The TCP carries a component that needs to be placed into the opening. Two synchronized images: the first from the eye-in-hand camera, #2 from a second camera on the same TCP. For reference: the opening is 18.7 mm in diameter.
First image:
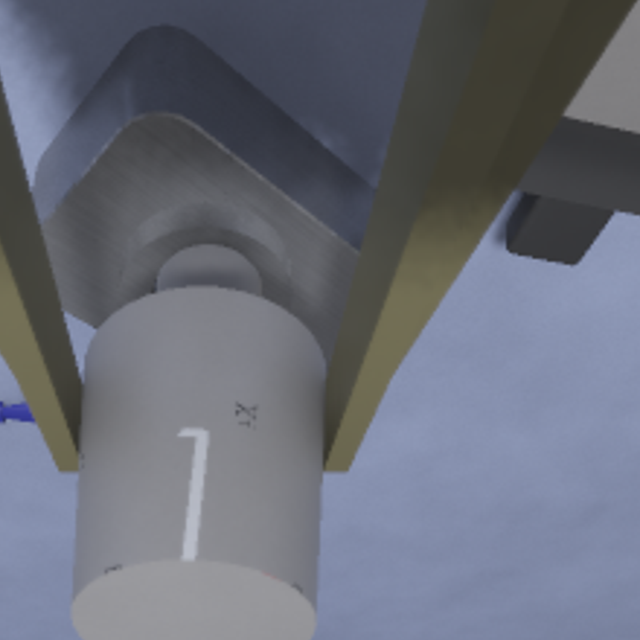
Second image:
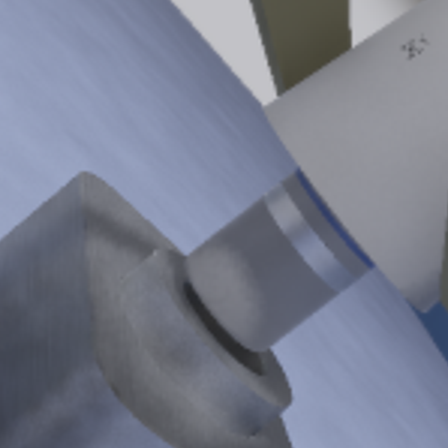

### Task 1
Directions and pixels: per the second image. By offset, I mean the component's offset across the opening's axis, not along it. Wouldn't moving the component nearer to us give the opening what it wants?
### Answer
No
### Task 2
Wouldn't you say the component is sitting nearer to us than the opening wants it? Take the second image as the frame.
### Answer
Yes
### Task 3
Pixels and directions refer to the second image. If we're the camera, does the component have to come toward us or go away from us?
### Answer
away from us
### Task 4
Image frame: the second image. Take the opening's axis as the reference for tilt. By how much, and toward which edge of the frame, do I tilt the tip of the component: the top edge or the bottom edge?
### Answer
2° toward the bottom edge
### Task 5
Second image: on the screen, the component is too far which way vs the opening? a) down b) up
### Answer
b
